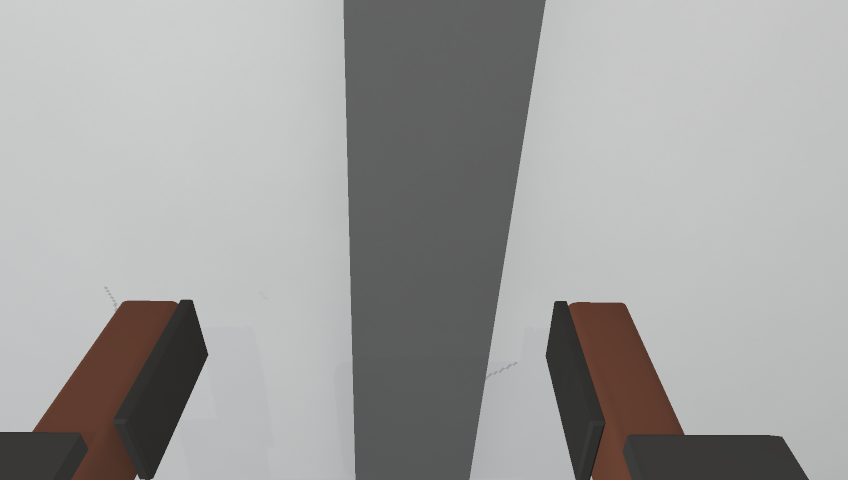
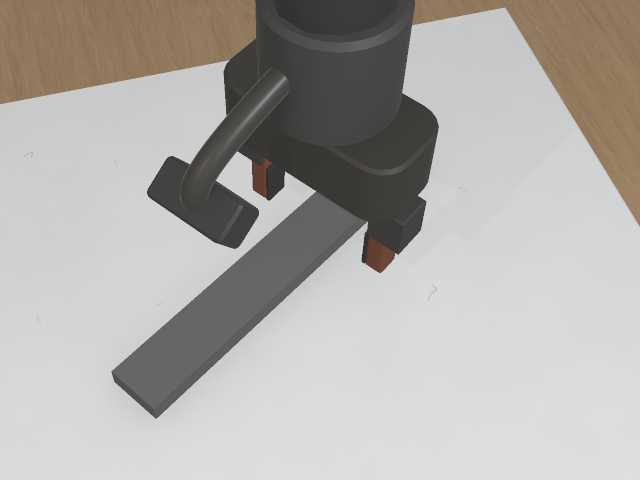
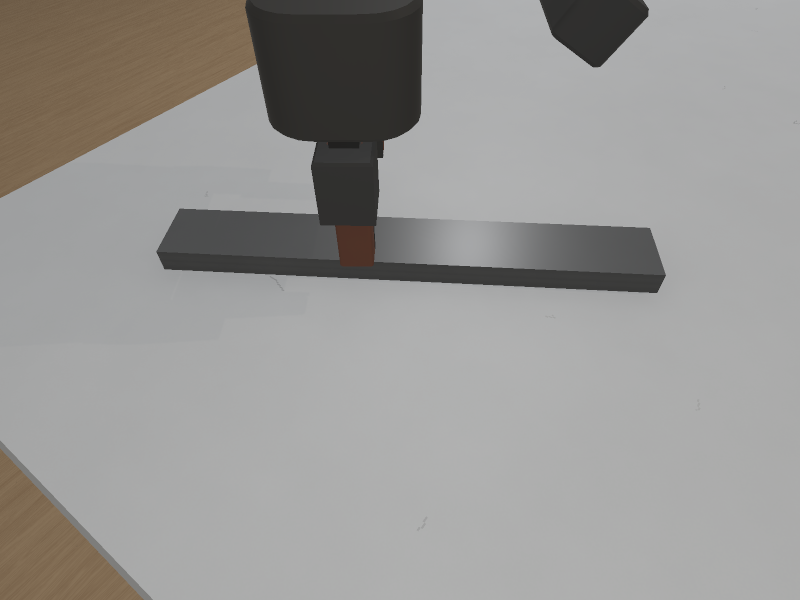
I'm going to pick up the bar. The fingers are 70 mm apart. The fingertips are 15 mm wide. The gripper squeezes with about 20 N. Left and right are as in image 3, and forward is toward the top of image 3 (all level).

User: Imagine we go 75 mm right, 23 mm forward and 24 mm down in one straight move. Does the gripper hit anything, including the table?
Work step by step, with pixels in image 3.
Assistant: Path of the gripper's tip: [364, 198] to [502, 205]
Height above the table: 30 mm to 6 mm
After 61 mm, a finger hits the bar at [487, 265].
Answer: Yes.
